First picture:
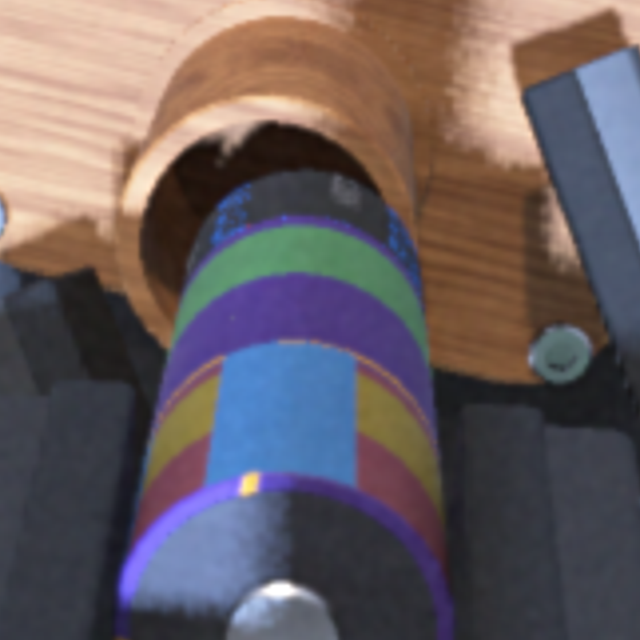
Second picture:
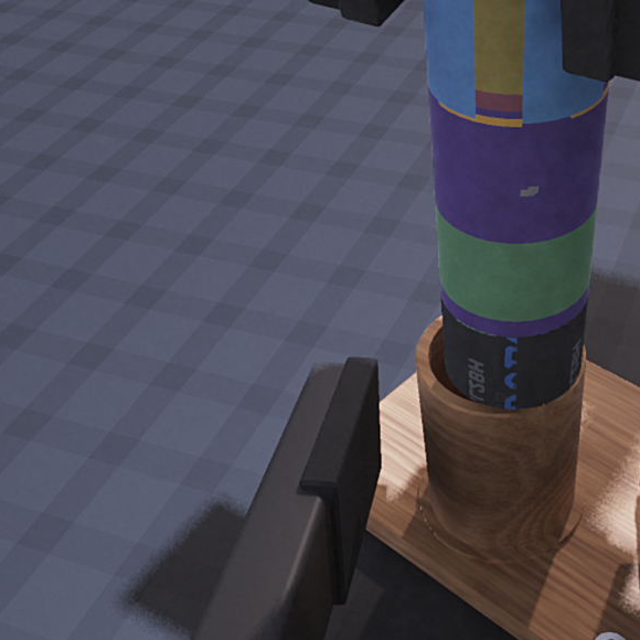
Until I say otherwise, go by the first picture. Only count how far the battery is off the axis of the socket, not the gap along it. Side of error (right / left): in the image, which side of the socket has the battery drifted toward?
Right

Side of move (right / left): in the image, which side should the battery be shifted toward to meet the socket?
Left

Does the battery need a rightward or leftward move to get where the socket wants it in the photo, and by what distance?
Leftward, 3.9 mm

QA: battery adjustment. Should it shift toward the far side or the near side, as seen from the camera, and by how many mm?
Near side, 2.4 mm

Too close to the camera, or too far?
Too far.
